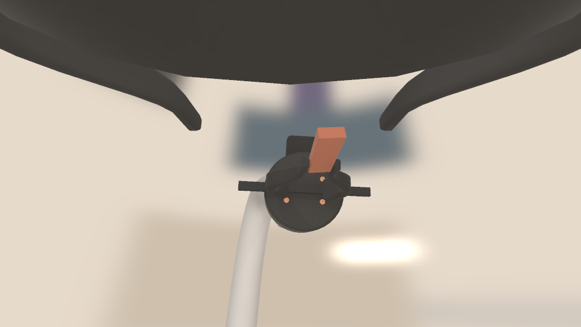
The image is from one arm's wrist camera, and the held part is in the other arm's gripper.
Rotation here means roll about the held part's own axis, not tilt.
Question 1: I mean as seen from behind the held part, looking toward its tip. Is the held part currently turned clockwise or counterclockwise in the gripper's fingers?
clockwise
